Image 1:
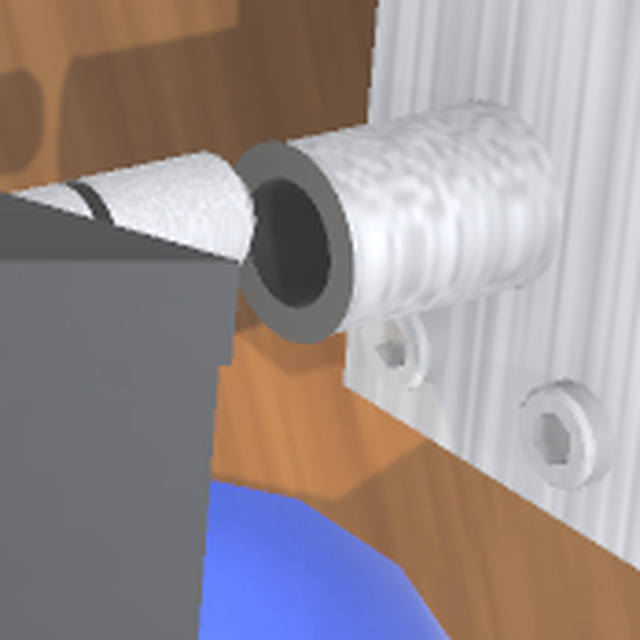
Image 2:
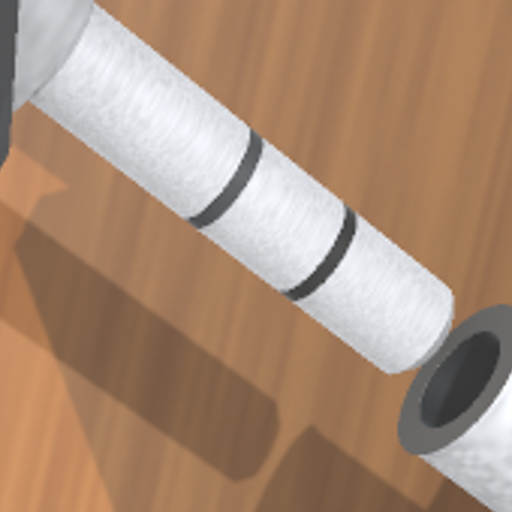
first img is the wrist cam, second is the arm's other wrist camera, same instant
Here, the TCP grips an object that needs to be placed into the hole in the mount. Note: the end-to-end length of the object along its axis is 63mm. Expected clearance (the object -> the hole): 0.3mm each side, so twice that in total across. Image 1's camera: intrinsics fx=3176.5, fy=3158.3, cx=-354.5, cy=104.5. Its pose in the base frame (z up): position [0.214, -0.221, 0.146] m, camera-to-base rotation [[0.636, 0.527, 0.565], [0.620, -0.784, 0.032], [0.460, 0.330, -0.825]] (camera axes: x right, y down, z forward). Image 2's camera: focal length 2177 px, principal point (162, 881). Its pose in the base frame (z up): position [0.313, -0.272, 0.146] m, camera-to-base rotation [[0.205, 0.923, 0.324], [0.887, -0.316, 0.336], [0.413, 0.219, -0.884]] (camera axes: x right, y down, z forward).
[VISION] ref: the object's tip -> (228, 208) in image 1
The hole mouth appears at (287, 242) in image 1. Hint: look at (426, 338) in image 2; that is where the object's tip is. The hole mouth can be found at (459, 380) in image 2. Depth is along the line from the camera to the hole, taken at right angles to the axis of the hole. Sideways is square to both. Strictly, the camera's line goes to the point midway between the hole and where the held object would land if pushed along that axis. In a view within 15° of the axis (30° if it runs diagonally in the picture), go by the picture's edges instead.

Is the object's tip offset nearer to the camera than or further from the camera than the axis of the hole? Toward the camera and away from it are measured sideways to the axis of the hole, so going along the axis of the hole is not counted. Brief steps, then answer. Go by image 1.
Image 1: tip at (228, 208), hole at (287, 242)
Image 2: tip at (426, 338), hole at (459, 380)
Let g be the gap along the axis, d the offset away from image 1's camera, and s the offset downward in image 1
s ≈ -2.4 mm
In image 1 it looks 2.5 mm out along the axis: 0.81 g + 0.59 d + 0.01 s = 2.5
In image 2 it looks -0.8 mm across the axis (down is positive): 0.73 d + 0.68 s = -0.8
Solving: g = 2.3 mm, d = 1.1 mm
Answer: further

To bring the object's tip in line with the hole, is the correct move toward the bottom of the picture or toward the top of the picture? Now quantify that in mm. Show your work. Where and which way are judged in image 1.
Tip at (228, 208), hole at (287, 242)
Gap along the axis ≈ 2.3 mm
Pushed straight in, it lands at (263, 200)
Its miss has a component of 46.3 px toward the top of the picture
Scale that way ≈ 19.28 px/mm
Offset = 46.3 / 19.28 = 2.4 mm
Answer: 2.4 mm down
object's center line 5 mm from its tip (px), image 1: (148, 226)
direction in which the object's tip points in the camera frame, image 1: [0.89, -0.17, 0.43]
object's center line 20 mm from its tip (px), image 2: (181, 145)
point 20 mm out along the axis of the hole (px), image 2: (214, 189)
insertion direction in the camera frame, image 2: [0.77, 0.44, 0.47]
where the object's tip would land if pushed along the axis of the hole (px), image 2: (452, 358)

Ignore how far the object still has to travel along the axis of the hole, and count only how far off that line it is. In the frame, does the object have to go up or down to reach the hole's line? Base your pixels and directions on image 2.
It has to go down in the frame.

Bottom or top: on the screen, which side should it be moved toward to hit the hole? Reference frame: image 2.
bottom

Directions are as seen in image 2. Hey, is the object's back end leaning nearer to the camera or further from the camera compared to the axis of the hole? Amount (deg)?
0°
